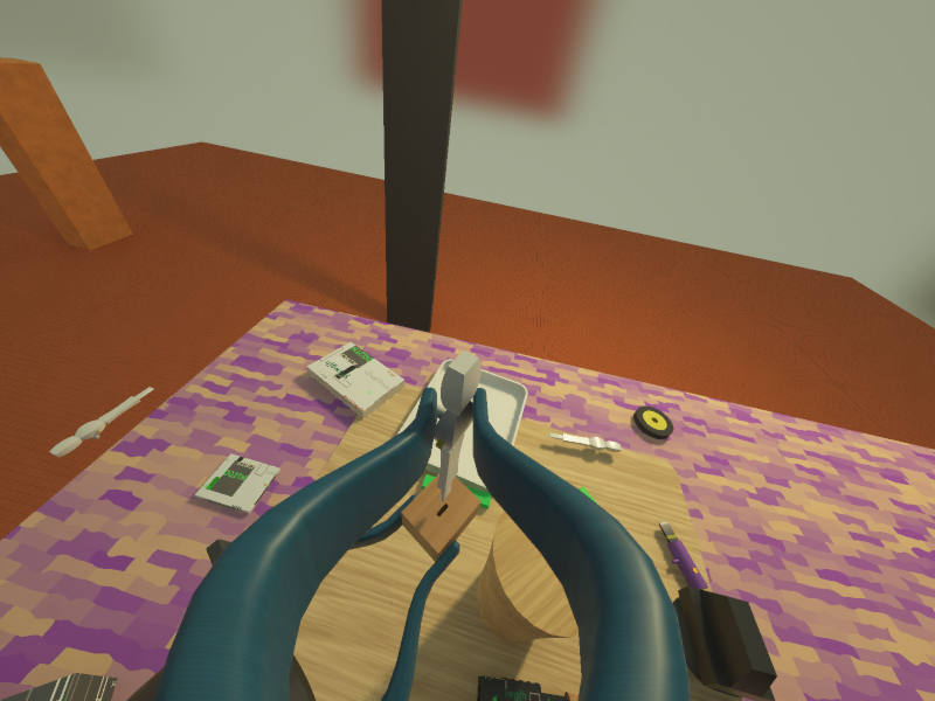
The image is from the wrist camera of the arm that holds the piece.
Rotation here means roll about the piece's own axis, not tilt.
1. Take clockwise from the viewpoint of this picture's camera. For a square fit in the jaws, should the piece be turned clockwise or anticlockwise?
Anticlockwise
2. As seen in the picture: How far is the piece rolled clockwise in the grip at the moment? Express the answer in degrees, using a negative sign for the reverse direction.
31
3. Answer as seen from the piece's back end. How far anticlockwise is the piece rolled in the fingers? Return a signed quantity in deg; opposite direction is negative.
-31
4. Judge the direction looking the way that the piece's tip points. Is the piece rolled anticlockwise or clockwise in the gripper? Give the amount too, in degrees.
Clockwise, 31°
